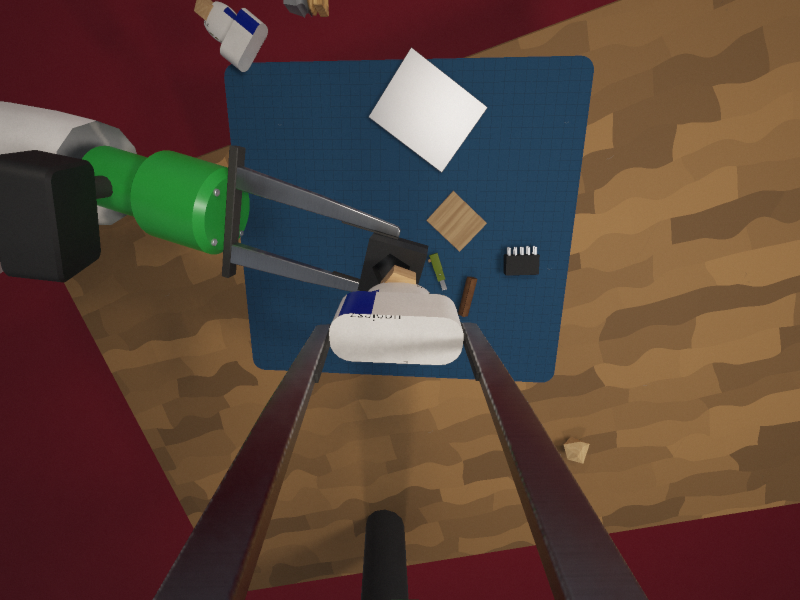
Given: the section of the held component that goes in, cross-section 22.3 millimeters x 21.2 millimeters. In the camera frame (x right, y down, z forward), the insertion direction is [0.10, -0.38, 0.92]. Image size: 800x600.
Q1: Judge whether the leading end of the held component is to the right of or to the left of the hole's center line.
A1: right
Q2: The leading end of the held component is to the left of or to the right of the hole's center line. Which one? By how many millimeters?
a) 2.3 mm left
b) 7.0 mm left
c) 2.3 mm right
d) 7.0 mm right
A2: d
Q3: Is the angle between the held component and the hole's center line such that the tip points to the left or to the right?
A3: left
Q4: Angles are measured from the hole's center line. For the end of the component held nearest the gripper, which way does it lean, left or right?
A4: right
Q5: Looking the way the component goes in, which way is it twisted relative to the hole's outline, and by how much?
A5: Counterclockwise, 13°
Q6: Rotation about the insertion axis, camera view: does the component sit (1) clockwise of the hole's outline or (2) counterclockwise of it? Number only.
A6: 2
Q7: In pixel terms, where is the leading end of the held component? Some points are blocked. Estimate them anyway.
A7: (399, 281)
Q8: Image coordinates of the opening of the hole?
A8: (391, 272)
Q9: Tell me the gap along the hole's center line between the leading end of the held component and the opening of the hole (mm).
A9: 9.6 mm
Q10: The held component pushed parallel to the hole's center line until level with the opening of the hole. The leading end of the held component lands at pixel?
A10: (401, 276)
